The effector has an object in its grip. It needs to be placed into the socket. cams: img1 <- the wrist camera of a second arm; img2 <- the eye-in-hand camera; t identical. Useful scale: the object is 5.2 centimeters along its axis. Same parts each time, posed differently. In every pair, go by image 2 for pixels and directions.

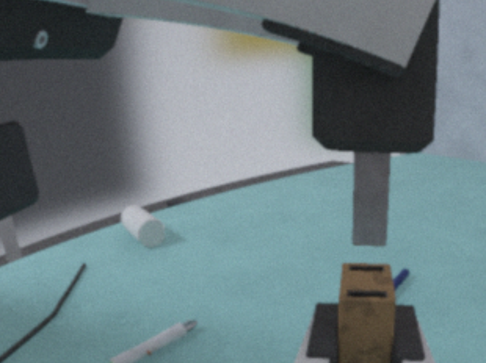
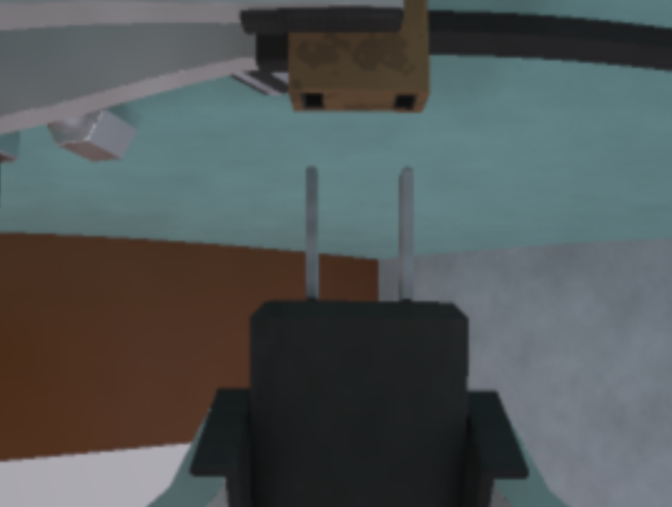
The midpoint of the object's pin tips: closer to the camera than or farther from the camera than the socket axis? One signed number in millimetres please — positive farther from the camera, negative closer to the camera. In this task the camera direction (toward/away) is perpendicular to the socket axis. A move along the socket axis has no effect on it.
0
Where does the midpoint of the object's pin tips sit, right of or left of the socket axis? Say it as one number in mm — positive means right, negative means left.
0
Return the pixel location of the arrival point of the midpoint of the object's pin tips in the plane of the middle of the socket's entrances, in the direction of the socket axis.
(358, 101)

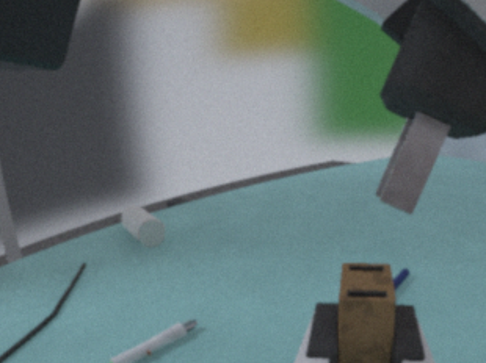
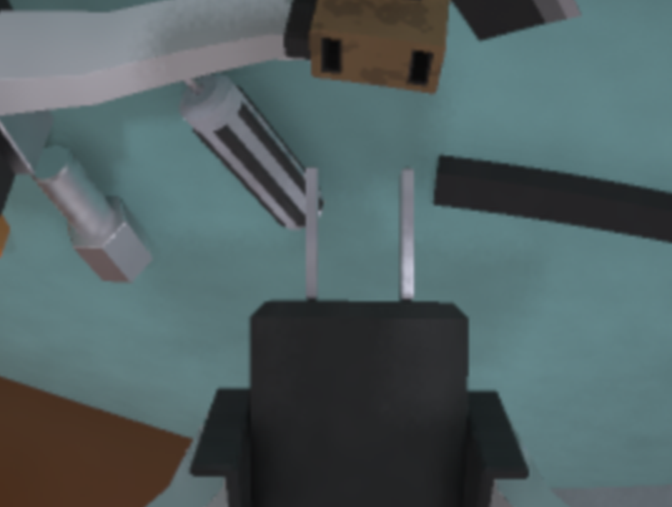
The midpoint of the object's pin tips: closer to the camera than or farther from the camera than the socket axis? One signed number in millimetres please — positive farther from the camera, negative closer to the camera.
+4
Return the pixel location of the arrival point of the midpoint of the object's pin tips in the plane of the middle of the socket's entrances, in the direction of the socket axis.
(373, 80)

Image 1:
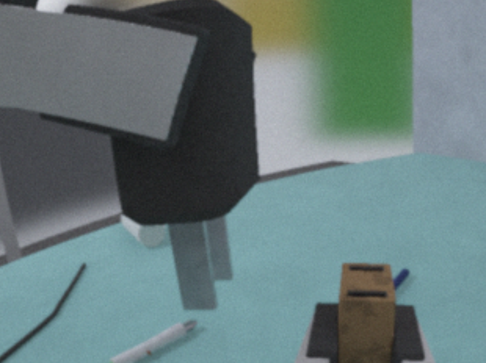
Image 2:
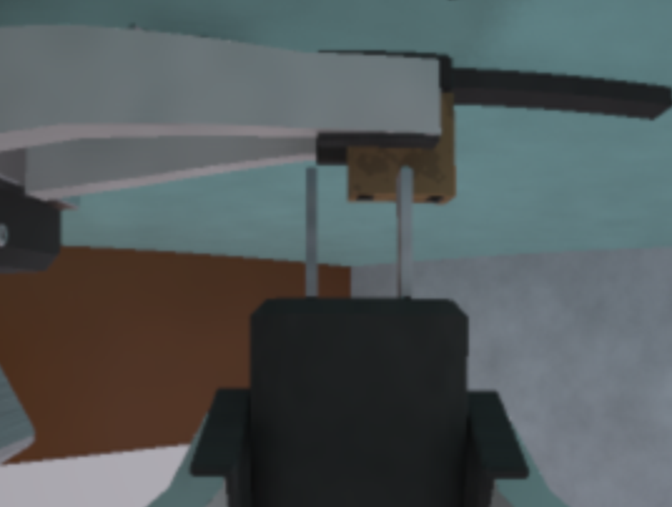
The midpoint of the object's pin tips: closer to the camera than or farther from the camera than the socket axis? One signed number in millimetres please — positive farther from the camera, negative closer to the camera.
-31
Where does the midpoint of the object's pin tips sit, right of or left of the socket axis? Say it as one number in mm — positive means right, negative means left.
-7
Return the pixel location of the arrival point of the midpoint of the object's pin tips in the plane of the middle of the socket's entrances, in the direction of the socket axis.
(357, 163)

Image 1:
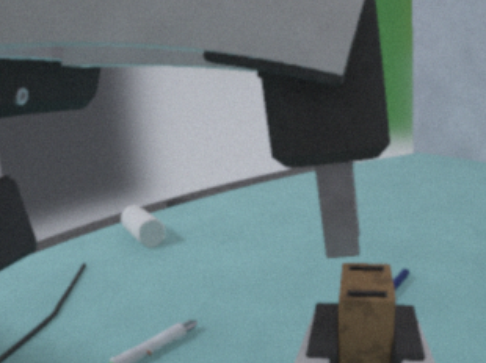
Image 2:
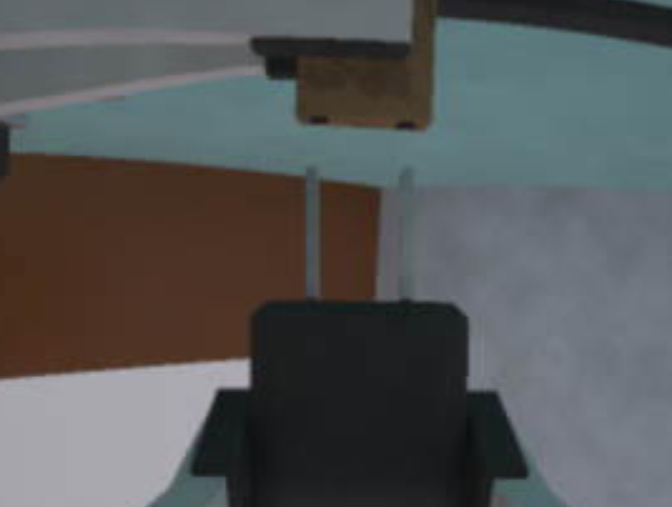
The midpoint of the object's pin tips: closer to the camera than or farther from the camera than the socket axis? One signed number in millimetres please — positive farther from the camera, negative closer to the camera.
-5
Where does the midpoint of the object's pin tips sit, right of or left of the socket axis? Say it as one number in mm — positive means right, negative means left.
0
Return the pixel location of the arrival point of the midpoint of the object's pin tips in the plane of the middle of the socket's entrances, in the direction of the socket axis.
(361, 117)

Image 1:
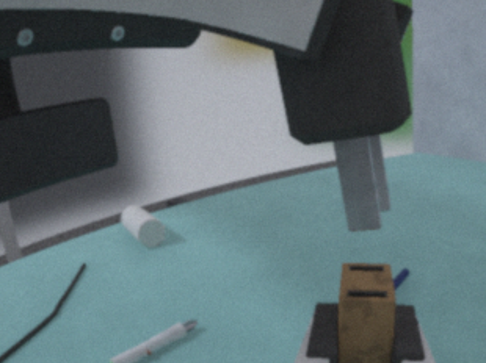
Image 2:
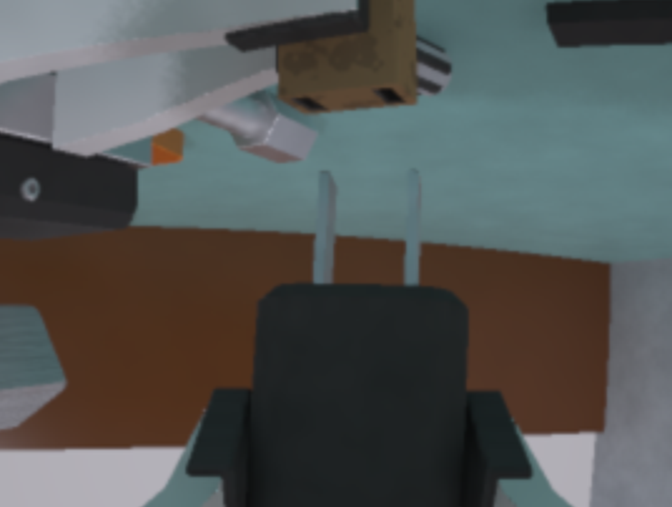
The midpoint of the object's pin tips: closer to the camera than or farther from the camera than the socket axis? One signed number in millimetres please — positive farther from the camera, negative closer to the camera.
-1
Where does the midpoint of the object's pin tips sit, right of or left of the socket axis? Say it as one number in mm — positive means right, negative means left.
+3
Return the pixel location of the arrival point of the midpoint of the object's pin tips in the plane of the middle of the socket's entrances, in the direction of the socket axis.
(370, 99)

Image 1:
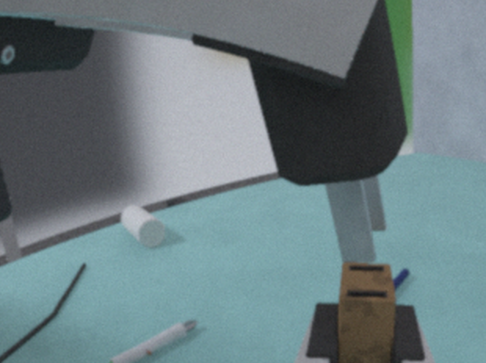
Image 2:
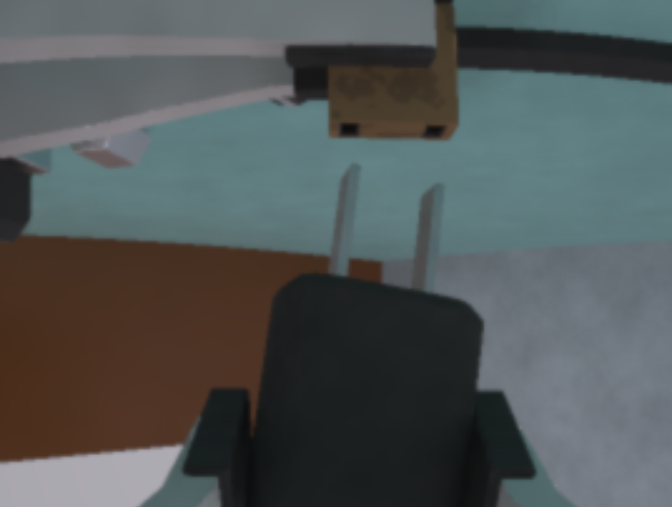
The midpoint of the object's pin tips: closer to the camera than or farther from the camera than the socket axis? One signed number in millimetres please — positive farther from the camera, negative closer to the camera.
0
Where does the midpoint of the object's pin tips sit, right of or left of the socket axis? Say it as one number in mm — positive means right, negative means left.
0
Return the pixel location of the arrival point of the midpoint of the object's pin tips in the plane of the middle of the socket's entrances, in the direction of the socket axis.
(391, 129)
